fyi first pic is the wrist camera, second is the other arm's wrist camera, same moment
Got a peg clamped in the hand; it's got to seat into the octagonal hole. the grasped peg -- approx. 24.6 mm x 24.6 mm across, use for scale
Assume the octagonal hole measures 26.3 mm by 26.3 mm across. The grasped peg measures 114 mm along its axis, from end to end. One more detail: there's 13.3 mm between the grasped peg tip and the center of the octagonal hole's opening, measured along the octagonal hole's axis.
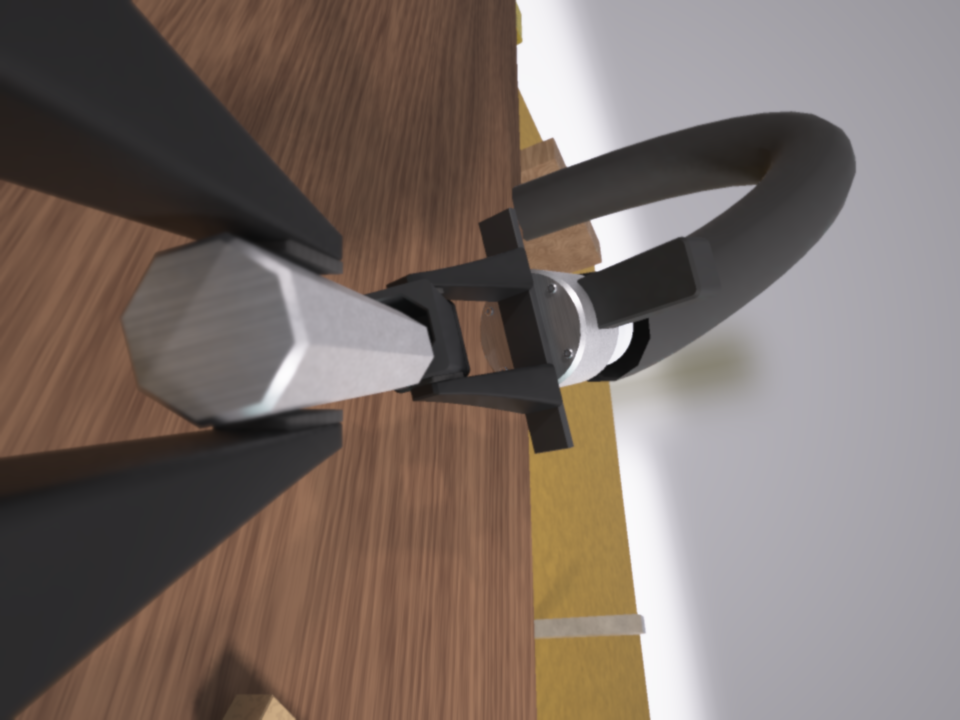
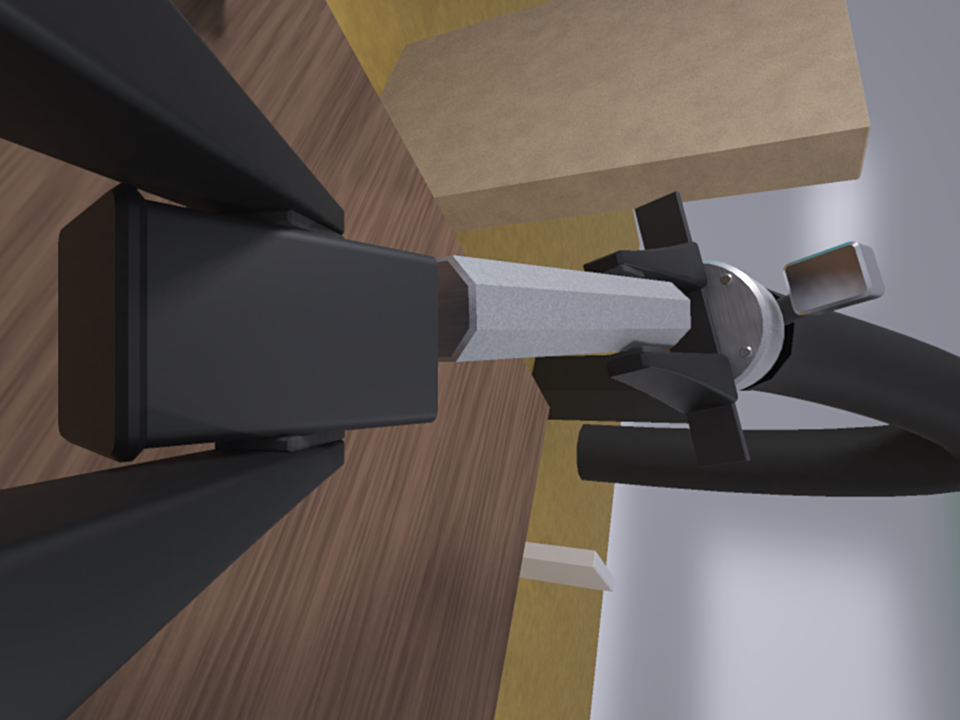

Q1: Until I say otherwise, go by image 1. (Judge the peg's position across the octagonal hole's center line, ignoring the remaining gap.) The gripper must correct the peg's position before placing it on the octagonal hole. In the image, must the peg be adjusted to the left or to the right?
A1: To the left

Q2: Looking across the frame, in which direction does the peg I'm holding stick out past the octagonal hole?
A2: To the right.

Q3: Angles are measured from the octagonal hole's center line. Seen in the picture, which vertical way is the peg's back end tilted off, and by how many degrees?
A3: Down, 3°

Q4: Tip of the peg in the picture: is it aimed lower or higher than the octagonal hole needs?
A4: higher

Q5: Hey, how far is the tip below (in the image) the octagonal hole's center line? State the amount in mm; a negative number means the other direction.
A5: 7

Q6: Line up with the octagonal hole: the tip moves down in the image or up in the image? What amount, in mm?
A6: up, 7 mm

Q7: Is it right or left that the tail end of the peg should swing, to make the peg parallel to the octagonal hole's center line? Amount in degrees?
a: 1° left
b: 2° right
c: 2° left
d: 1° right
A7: c

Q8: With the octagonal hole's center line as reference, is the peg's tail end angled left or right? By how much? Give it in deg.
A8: right, 2°
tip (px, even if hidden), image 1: (395, 351)
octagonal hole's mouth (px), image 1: (395, 334)
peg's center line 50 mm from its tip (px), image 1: (351, 346)
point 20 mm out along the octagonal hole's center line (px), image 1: (379, 327)
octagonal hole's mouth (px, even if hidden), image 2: (385, 341)
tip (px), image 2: (435, 310)
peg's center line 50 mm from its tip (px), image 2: (560, 313)
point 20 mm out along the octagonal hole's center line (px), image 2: (451, 344)
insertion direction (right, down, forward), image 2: [-0.69, 0.00, -0.73]
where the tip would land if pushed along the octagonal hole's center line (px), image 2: (390, 305)
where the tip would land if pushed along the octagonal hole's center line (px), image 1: (404, 354)
